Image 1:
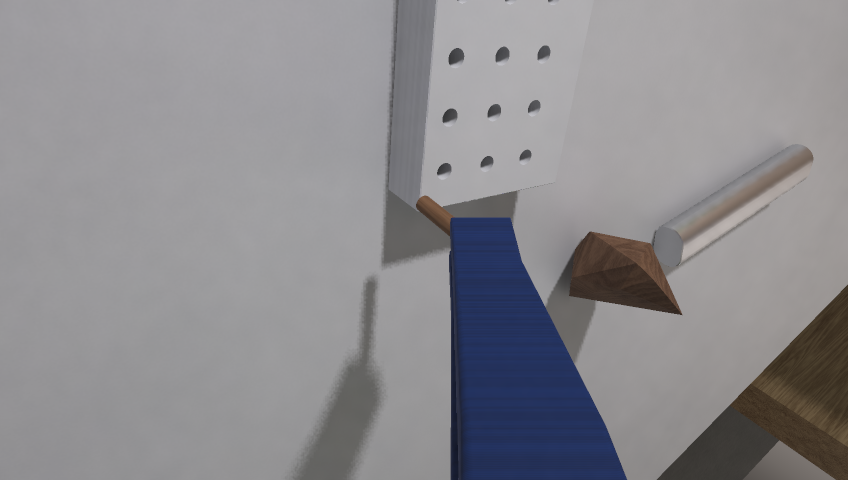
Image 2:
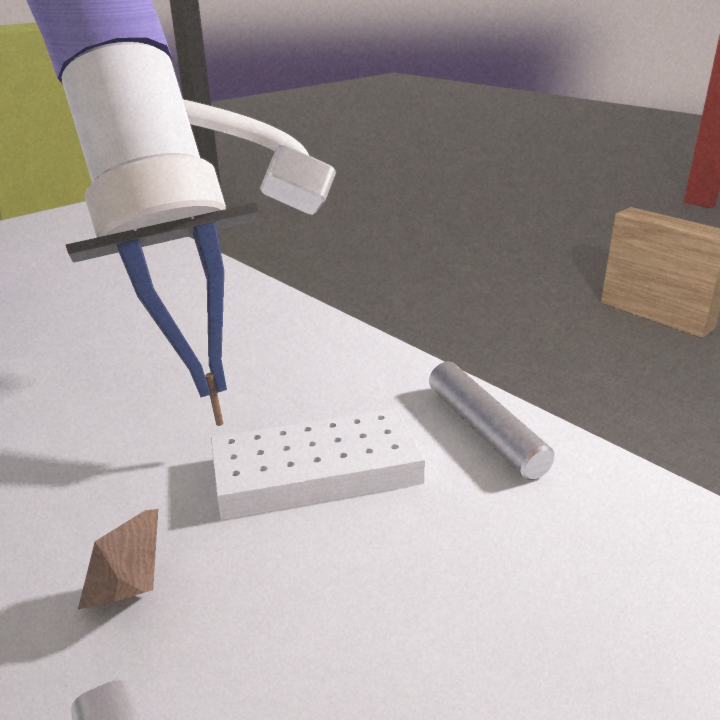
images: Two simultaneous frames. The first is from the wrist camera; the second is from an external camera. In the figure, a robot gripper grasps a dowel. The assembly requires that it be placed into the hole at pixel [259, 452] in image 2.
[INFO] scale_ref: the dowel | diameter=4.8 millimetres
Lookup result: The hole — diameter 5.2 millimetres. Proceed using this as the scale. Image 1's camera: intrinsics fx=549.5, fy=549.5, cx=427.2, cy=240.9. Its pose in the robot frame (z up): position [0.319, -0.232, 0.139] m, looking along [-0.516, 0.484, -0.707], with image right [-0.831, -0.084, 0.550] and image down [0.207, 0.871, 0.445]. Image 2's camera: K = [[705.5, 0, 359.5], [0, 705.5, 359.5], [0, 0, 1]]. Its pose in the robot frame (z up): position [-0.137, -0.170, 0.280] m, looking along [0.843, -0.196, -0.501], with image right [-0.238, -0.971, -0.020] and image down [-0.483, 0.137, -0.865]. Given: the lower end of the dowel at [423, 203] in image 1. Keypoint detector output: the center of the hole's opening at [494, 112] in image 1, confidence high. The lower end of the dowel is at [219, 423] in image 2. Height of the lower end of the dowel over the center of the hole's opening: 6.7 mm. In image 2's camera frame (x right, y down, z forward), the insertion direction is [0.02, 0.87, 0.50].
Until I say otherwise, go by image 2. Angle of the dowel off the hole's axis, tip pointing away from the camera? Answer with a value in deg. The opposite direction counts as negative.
0.6

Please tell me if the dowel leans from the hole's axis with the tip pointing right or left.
right

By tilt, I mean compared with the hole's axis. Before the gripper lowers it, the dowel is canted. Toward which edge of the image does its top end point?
Left

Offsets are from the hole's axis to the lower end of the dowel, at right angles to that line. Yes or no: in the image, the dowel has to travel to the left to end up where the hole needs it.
No

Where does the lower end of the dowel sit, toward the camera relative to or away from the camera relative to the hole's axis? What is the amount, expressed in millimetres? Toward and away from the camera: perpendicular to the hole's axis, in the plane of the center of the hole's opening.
away, 27 mm

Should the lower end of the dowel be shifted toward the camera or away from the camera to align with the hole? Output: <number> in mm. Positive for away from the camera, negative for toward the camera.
-27
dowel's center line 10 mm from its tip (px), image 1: [443, 219]
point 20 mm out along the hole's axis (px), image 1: [541, 133]
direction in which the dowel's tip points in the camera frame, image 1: [-0.55, -0.49, 0.67]
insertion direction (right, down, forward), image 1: [-0.55, -0.45, 0.71]
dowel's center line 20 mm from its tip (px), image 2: [214, 397]
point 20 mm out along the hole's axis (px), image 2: [256, 425]
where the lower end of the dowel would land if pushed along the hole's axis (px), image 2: [221, 432]
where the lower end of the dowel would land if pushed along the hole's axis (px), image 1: [410, 194]

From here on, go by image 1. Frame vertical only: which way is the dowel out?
Toward the bottom

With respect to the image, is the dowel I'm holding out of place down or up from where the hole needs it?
down
